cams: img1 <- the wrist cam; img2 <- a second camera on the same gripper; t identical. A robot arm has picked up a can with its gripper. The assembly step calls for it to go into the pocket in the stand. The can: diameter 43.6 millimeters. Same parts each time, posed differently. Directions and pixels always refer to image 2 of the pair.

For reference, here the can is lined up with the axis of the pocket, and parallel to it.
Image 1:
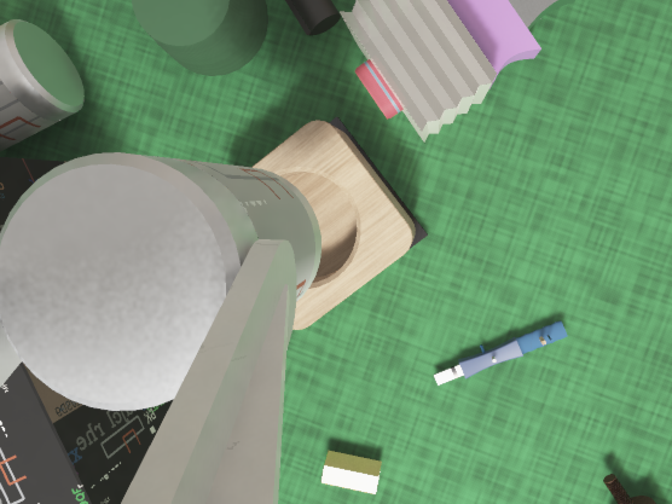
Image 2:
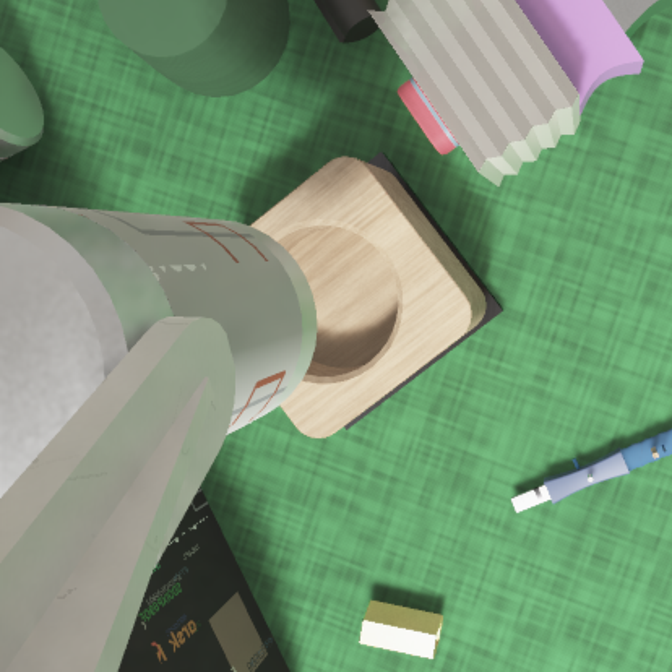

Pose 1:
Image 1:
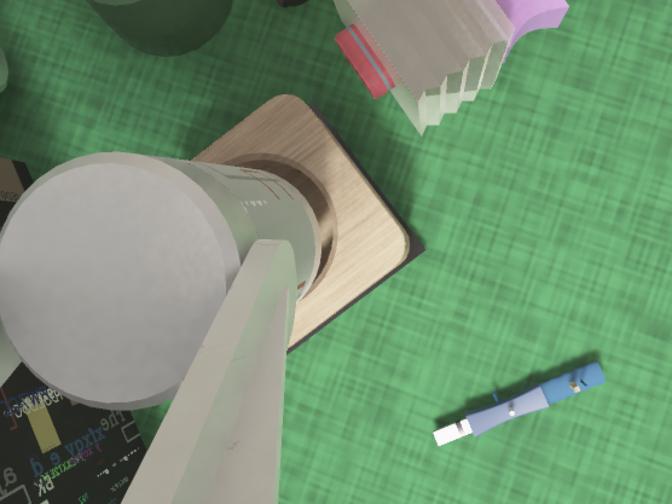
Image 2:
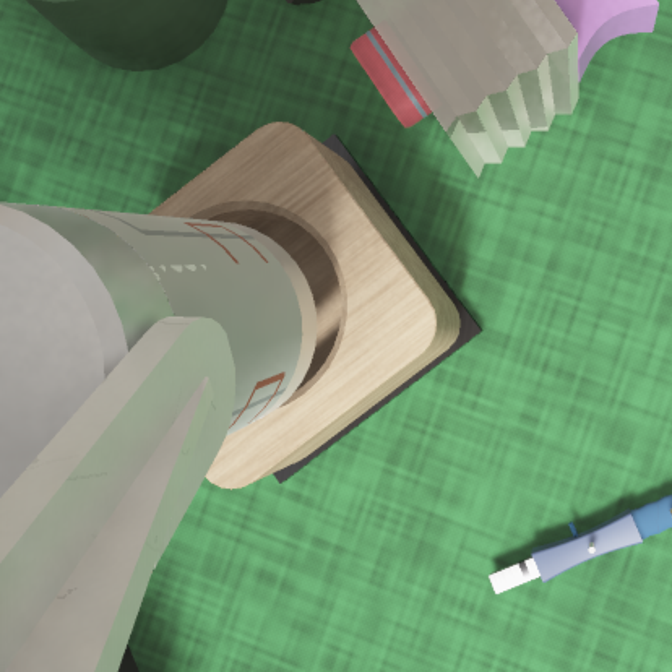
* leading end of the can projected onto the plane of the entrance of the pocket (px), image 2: (241, 324)
